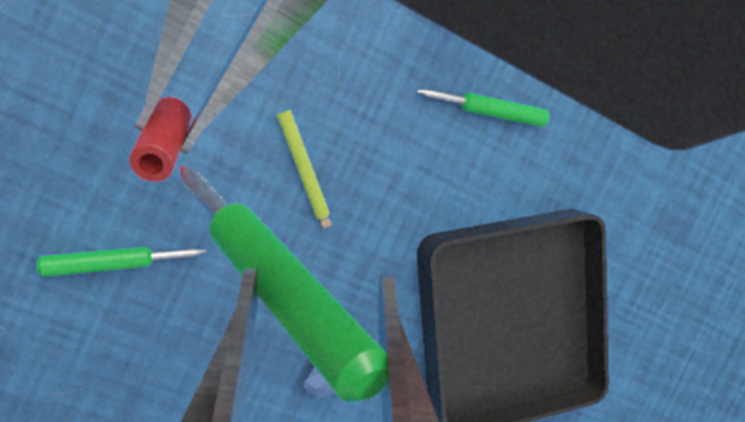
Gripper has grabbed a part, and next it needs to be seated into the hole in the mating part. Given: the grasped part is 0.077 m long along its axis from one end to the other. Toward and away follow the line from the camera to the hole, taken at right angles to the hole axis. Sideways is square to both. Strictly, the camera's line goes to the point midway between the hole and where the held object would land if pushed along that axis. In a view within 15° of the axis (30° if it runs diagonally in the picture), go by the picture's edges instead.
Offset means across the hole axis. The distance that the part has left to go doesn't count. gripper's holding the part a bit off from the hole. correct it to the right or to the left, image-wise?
to the left
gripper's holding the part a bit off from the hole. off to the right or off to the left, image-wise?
to the right
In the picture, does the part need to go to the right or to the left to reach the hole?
It needs to go to the left.
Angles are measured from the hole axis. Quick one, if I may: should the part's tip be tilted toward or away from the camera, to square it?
Toward
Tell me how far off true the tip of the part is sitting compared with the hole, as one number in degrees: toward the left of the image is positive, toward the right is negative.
27°
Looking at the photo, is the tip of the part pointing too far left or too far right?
It's pointing too far left.
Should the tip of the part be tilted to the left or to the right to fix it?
The tip should be tilted to the right.
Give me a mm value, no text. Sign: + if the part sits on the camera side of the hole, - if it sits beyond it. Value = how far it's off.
5
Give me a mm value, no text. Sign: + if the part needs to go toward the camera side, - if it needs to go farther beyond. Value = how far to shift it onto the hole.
-5
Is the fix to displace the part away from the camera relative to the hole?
Yes
